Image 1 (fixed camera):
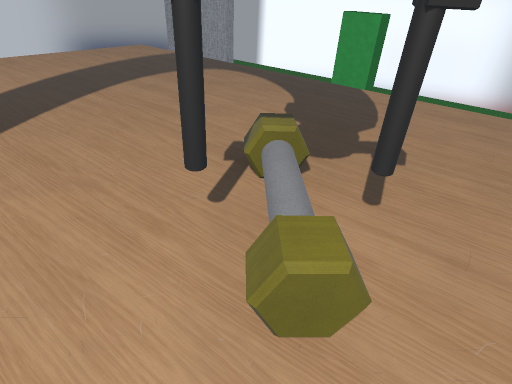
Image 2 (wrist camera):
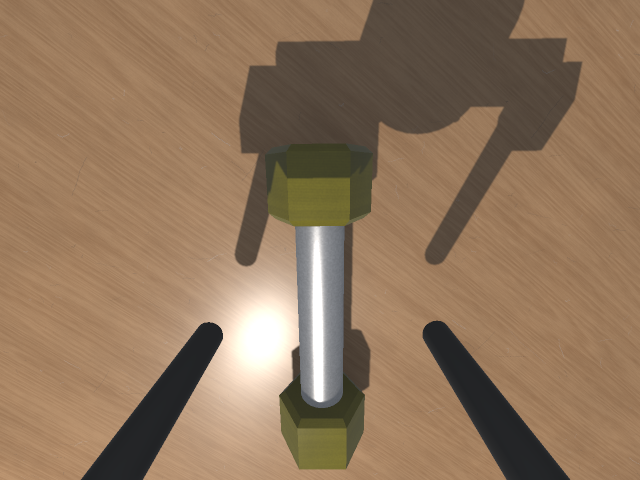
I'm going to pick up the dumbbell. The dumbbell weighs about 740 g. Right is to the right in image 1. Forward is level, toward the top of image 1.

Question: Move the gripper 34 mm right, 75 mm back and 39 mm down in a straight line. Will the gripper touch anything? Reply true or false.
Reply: true
